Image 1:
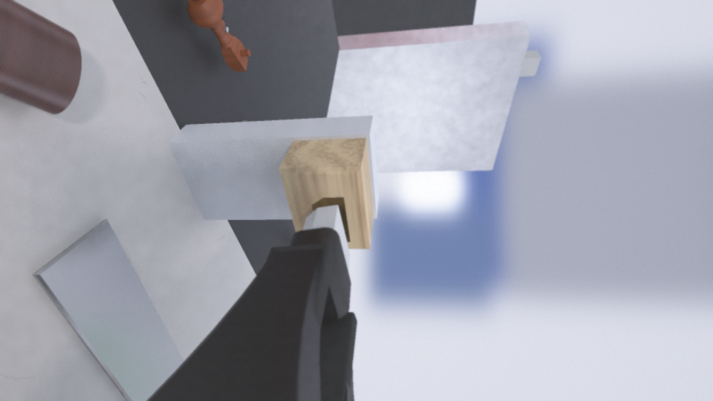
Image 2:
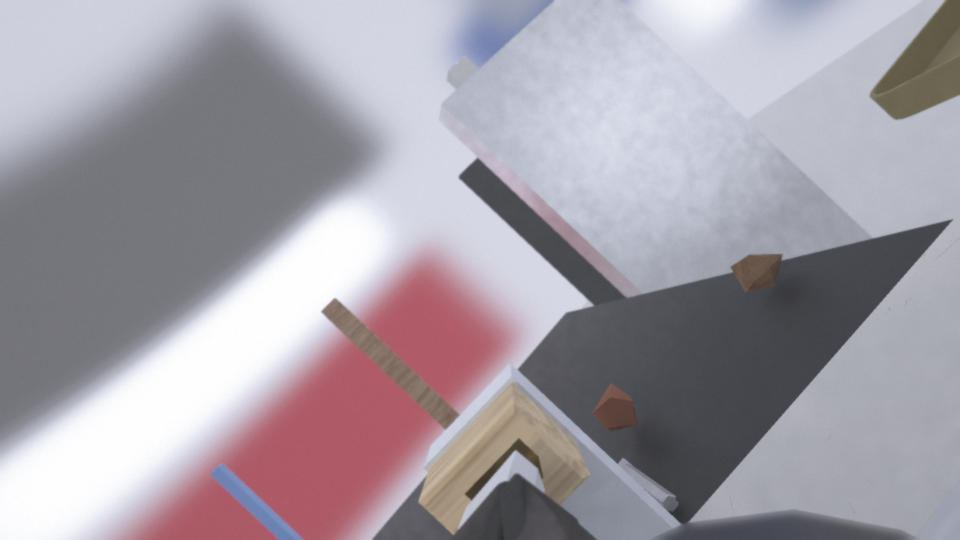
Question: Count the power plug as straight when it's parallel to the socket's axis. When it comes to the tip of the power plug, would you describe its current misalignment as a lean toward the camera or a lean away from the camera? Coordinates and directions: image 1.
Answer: Away
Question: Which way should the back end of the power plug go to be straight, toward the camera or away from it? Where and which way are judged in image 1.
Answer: Away from the camera, by 9°.
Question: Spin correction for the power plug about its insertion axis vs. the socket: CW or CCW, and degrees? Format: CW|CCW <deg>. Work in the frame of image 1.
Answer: CW 6
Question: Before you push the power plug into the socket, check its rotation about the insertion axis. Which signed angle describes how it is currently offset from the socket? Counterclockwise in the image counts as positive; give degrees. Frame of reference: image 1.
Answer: +6°
